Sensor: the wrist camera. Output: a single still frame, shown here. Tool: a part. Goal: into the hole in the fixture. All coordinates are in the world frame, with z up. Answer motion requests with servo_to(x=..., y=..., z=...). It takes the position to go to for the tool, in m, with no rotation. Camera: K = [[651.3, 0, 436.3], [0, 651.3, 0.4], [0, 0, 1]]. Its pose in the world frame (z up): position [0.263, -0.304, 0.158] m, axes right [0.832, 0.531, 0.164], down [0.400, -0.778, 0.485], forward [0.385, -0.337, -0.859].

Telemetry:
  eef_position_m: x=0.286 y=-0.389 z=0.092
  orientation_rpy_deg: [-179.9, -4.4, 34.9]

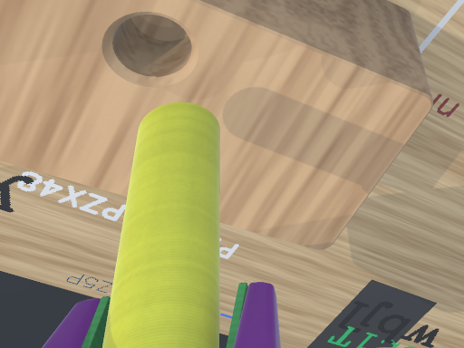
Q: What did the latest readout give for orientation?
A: [-179.9, -4.4, 34.9]
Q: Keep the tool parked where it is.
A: servo_to(x=0.286, y=-0.389, z=0.092)
